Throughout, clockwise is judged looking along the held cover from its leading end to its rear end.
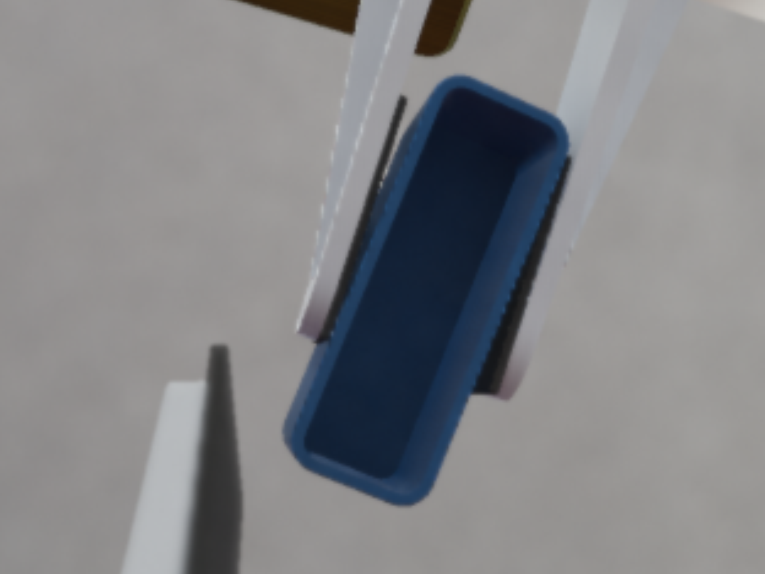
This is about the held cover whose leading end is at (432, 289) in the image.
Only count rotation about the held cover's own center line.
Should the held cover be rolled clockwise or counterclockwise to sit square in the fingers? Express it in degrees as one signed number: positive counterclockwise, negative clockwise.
4.5
